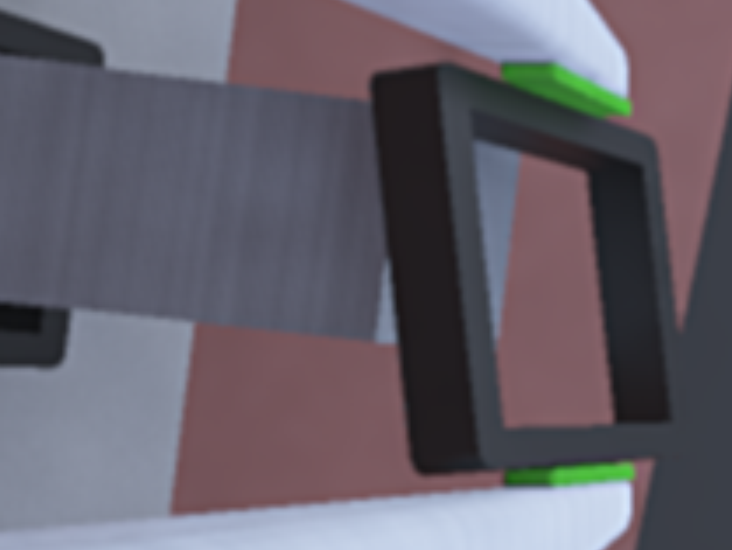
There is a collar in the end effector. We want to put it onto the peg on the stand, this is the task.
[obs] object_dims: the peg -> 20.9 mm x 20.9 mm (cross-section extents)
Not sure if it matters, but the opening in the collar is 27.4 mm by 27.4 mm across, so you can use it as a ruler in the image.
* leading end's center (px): (517, 289)
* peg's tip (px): (454, 238)
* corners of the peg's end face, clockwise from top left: (405, 104), (521, 151), (496, 353), (375, 342)
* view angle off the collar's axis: 57°
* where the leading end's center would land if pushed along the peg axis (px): (449, 282)
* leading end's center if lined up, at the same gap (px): (522, 246)
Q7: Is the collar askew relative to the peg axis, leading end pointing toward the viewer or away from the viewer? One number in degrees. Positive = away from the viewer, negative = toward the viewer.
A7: +8
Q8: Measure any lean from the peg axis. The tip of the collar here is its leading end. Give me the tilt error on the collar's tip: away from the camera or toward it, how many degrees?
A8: Away from the camera, 8°
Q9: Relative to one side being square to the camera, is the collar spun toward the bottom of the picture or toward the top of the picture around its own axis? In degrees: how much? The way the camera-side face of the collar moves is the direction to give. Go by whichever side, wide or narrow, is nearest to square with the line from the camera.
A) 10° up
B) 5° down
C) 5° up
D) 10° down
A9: A
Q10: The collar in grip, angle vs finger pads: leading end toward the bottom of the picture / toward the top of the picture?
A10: down
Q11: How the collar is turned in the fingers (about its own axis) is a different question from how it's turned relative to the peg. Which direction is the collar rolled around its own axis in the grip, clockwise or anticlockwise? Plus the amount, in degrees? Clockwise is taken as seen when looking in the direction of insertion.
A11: 0°
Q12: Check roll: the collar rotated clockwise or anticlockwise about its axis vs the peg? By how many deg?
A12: 0°
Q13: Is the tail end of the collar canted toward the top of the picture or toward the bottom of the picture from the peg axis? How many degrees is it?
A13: up, 14°
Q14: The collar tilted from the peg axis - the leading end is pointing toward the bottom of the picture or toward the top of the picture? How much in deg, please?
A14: down, 14°
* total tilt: 16°
